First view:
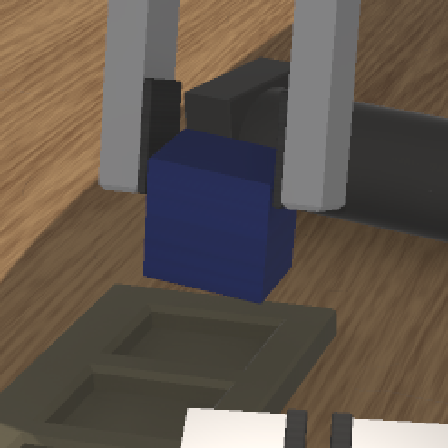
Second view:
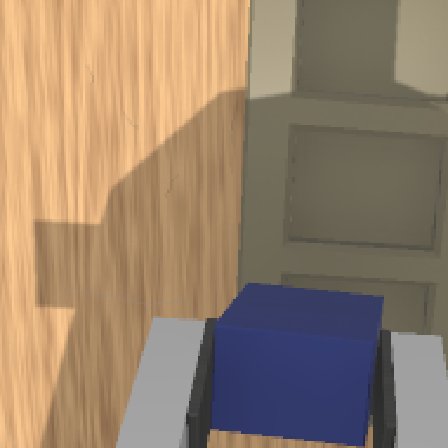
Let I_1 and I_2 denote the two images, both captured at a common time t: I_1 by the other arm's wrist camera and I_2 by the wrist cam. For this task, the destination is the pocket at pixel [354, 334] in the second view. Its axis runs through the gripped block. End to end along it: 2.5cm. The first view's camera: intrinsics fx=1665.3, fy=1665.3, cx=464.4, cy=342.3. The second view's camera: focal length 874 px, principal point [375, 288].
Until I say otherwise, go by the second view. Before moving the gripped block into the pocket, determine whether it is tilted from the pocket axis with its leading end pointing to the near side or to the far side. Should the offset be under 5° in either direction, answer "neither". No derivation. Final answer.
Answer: neither
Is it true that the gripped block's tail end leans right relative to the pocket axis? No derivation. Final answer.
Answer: no
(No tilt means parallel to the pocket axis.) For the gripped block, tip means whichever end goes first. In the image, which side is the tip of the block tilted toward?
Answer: Right
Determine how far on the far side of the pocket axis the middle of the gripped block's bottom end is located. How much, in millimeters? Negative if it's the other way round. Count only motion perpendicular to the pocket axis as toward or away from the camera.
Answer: -7
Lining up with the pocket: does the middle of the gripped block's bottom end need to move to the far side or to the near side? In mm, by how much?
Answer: far side, 7 mm
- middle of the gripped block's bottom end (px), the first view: [218, 272]
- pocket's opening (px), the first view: [194, 335]
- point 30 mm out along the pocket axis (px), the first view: [184, 196]
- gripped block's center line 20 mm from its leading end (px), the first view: [224, 177]
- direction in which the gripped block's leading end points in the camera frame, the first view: [-0.13, 0.87, 0.48]
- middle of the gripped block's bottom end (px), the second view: [312, 335]
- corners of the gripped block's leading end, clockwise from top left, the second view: [248, 281], [384, 295], [375, 387], [243, 372]
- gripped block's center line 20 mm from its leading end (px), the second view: [295, 376]
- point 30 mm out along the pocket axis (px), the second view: [361, 396]
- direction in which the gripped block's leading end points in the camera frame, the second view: [0.07, -0.27, 0.96]
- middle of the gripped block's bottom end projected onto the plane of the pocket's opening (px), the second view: [313, 305]
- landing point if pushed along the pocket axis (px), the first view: [223, 352]
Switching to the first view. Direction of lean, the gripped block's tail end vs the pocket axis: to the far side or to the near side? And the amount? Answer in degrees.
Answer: near side, 3.5°
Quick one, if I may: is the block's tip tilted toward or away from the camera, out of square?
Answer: Away
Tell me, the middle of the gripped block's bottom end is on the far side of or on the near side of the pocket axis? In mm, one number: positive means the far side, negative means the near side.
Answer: -9
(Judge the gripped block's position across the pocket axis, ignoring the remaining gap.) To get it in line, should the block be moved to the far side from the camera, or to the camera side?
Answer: To the far side from the camera, 9 mm.
